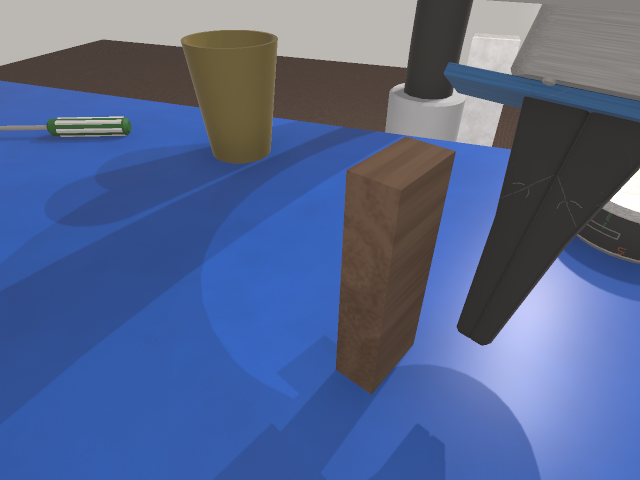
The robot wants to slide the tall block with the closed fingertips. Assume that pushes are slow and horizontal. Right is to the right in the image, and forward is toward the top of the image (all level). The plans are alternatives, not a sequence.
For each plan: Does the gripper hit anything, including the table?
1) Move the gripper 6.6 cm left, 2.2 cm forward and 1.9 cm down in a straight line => Yes
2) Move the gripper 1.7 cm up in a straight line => No
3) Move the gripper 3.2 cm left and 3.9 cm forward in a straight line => Yes
